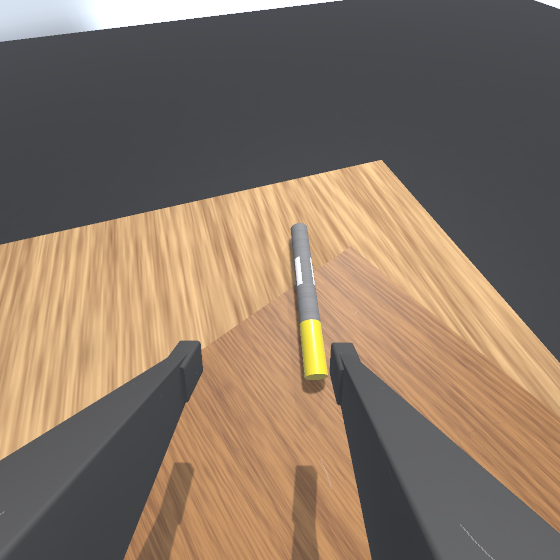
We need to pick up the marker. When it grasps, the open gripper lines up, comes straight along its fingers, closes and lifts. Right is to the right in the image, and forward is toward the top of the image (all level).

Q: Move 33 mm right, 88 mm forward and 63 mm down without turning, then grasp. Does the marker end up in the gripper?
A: Yes

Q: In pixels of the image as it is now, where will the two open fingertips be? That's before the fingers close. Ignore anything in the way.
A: [275, 278] and [349, 279]

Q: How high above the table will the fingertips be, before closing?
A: 11 mm
